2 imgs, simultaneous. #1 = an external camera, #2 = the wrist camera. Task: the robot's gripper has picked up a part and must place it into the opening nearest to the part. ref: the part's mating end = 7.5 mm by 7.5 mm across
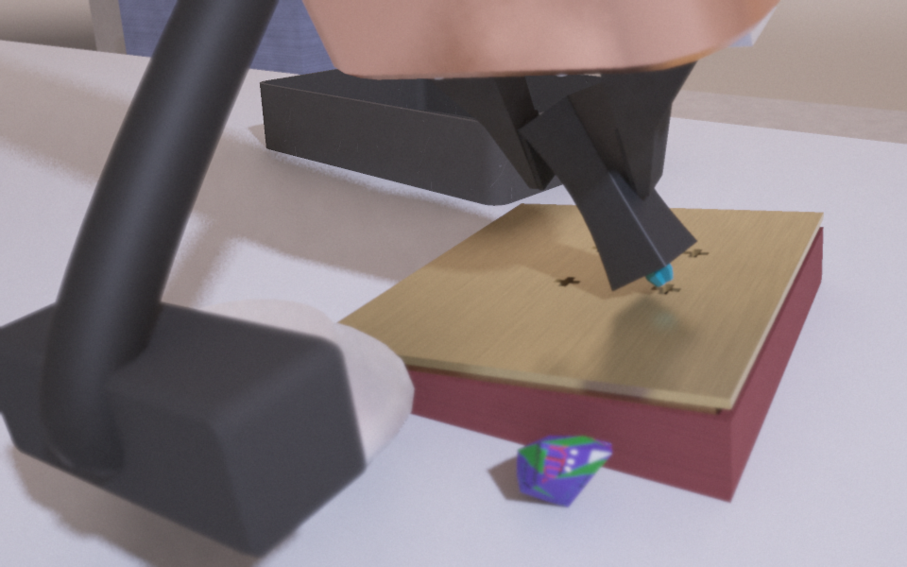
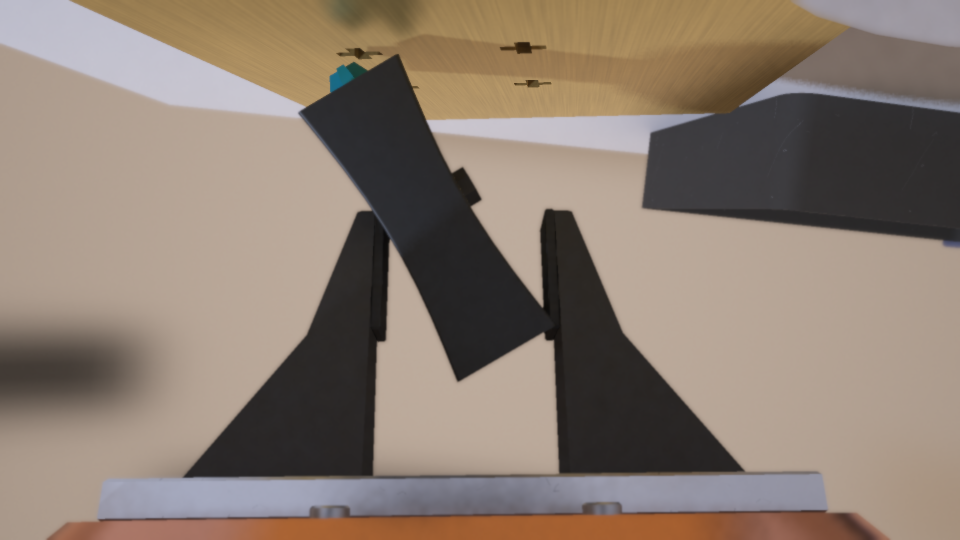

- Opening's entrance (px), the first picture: (665, 289)
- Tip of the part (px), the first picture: (664, 282)
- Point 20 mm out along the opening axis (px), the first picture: (663, 219)
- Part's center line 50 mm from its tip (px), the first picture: (571, 121)
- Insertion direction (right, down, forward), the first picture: [0.11, 0.94, 0.33]
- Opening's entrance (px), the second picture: (359, 53)
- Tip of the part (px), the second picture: (342, 69)
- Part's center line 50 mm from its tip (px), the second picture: (489, 320)
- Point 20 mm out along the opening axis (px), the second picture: (360, 166)
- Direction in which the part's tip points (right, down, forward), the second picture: [-0.50, -0.86, -0.05]
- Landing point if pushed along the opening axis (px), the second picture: (342, 46)
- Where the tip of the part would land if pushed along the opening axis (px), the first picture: (665, 296)
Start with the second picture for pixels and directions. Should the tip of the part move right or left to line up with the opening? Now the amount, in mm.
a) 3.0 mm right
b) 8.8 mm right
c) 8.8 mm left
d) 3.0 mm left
a
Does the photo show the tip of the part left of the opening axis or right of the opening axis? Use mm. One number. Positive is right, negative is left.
-3.0
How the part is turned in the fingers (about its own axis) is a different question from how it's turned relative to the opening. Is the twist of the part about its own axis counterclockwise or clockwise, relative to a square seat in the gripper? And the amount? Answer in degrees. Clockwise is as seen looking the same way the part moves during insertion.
0°
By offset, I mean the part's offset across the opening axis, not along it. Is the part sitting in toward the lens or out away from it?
in
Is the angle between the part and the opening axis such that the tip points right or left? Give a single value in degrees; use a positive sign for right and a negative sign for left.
-30
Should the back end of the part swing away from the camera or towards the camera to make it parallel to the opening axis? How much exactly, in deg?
Away, 6°
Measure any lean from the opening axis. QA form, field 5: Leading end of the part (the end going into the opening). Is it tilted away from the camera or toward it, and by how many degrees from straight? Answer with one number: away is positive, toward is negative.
6°
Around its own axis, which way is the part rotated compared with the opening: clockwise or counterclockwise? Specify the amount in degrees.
Clockwise, 9°
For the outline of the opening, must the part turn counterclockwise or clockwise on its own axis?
Counterclockwise
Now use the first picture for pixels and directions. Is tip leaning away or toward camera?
toward
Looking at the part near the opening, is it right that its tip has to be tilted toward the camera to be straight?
No
